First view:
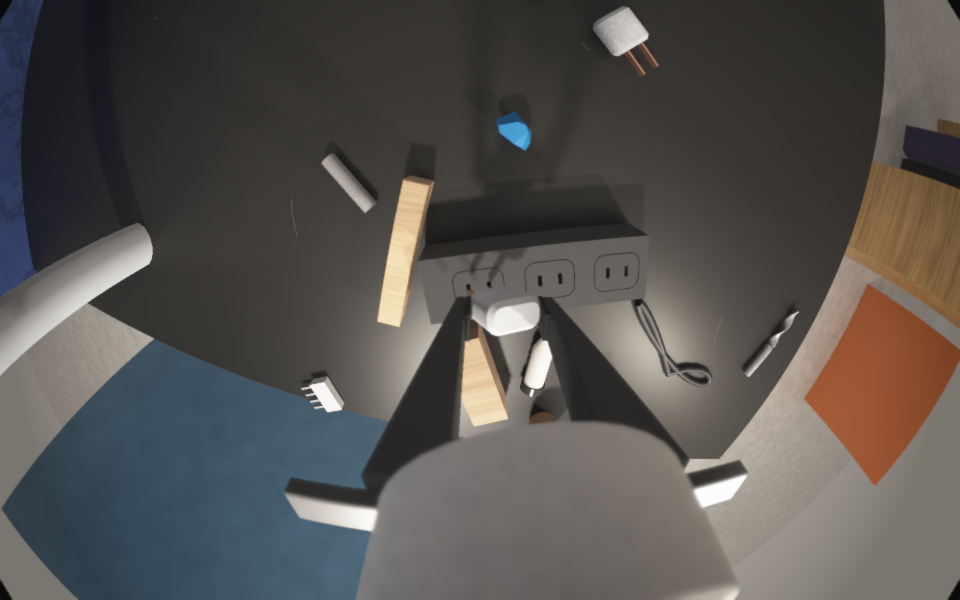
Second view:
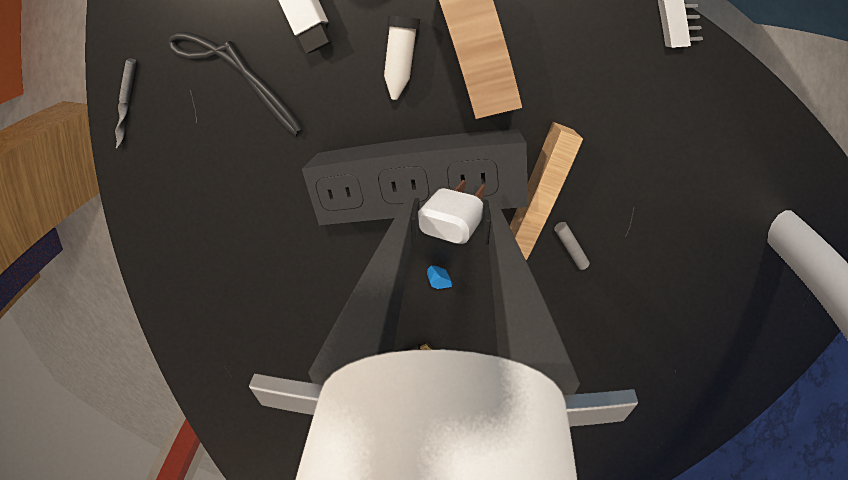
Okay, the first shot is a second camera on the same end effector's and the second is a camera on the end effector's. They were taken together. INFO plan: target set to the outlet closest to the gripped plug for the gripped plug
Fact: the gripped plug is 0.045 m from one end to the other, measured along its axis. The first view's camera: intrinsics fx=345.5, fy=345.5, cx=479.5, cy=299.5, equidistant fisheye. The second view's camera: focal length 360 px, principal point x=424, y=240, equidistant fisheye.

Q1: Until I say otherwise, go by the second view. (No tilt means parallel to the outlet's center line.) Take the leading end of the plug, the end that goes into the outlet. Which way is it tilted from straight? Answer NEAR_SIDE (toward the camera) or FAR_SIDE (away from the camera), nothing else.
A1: NEAR_SIDE
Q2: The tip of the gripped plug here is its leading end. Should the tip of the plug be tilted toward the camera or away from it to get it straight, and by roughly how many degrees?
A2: Away from the camera, 5°
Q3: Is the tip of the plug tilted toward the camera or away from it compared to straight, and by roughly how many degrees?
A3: Toward the camera, 5°
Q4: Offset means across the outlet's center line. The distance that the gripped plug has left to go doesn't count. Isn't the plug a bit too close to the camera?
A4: No
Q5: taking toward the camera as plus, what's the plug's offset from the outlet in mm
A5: -1.1 mm
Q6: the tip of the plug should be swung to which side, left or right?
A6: left
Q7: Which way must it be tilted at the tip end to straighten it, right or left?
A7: left
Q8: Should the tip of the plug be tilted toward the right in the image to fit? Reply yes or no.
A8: no
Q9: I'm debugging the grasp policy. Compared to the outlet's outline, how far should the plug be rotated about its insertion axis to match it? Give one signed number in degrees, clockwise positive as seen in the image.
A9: -7°
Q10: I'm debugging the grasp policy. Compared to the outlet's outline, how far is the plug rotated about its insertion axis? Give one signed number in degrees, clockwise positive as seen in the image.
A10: 7°
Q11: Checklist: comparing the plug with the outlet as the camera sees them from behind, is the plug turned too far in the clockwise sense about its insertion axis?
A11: Yes
